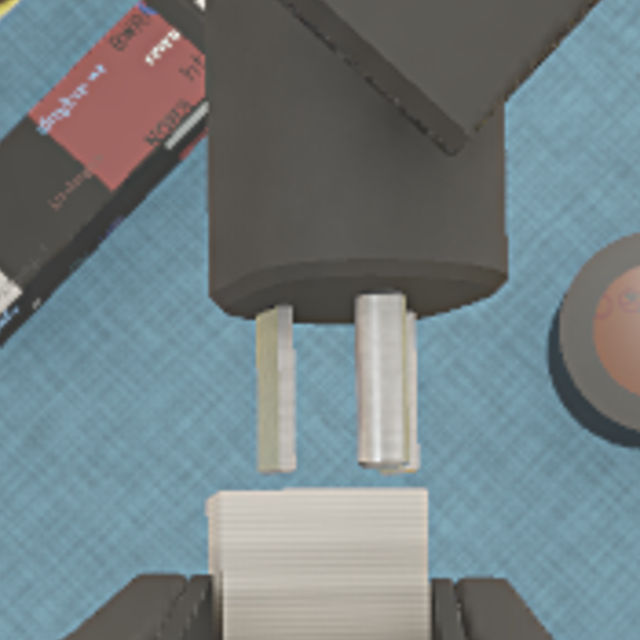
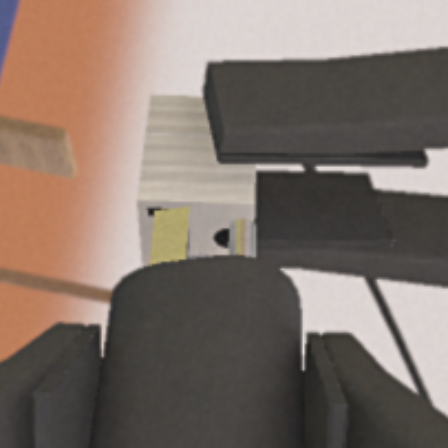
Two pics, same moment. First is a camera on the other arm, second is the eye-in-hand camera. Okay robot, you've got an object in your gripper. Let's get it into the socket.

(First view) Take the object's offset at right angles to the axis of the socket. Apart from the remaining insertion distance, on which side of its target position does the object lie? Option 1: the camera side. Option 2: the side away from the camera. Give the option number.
1
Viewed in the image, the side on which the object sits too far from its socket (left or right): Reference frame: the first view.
Right
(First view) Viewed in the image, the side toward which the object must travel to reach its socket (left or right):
Left
